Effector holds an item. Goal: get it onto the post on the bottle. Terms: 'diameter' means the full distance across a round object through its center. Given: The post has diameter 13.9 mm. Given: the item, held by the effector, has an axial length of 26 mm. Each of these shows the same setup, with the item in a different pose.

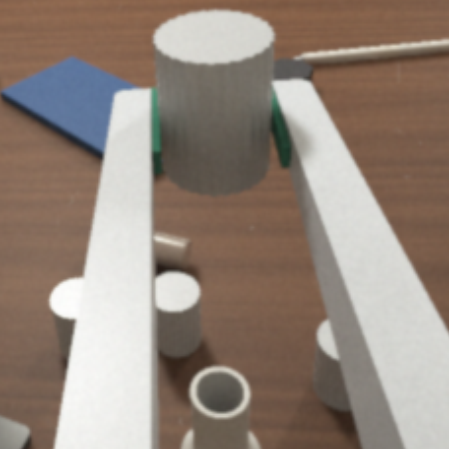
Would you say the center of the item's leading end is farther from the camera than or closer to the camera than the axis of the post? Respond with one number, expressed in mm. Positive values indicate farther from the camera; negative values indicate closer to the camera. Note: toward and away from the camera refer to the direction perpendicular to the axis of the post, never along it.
0.0
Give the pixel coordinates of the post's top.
(219, 391)
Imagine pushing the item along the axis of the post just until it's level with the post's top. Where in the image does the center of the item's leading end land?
(219, 391)
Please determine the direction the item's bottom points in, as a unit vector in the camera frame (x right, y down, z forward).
[0.10, 0.84, 0.53]

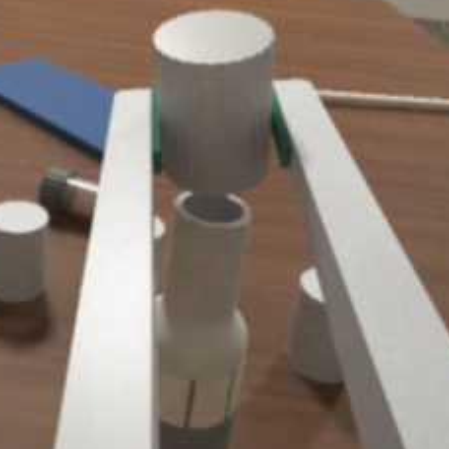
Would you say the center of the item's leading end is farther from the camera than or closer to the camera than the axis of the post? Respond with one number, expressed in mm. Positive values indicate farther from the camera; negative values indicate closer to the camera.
3.1
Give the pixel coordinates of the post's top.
(212, 207)
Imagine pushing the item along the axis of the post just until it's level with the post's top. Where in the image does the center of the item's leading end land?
(209, 198)
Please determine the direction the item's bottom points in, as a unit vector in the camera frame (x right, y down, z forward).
[0.10, 0.84, 0.53]

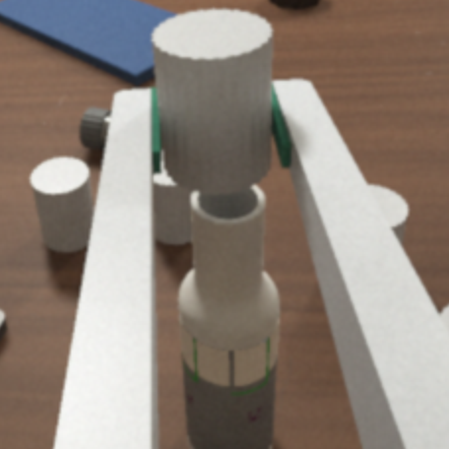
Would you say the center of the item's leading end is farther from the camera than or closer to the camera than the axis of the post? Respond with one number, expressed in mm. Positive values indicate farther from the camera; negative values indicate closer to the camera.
-0.4
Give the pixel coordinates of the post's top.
(227, 198)
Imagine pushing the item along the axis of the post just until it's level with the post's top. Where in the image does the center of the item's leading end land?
(217, 200)
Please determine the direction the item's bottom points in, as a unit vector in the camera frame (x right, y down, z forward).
[0.11, 0.86, 0.50]

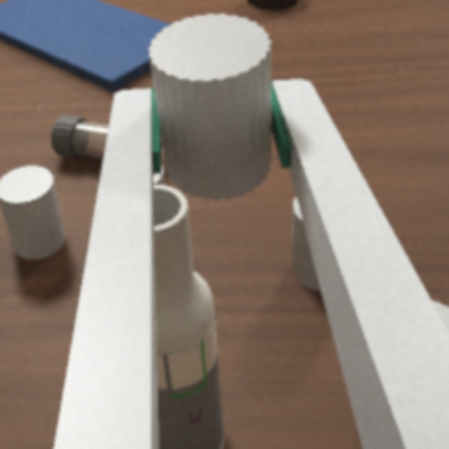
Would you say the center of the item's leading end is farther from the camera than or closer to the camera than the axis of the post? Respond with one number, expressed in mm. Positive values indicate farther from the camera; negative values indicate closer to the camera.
-0.3
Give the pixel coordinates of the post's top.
(151, 206)
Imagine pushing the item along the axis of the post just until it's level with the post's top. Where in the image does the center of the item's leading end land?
(220, 201)
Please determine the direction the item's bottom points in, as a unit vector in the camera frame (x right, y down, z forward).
[0.15, 0.78, 0.61]
